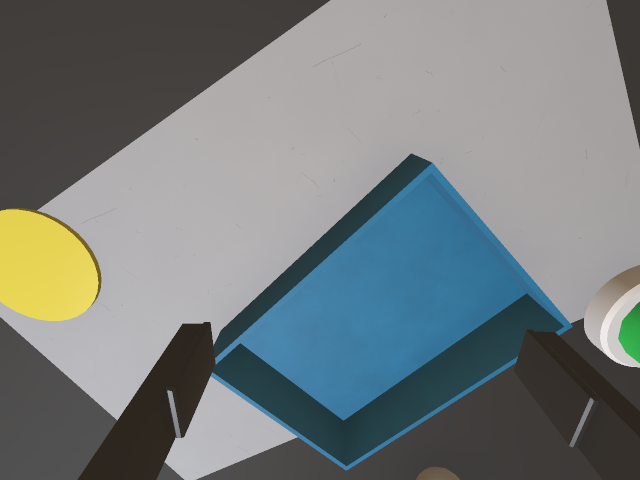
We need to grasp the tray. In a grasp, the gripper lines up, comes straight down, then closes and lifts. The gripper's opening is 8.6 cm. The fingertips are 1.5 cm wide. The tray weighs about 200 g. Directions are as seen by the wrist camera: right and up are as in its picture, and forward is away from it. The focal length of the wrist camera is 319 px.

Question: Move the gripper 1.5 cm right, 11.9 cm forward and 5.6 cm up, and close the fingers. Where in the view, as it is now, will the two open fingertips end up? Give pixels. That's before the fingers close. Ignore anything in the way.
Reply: (296, 199) and (428, 202)

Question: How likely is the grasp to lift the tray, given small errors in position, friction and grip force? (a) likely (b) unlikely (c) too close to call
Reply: c

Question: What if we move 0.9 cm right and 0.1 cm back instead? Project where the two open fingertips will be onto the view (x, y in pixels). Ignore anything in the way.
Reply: (245, 344) and (554, 351)

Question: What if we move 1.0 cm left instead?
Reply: (177, 342) and (481, 349)

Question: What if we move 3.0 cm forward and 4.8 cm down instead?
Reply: (240, 445) and (469, 451)
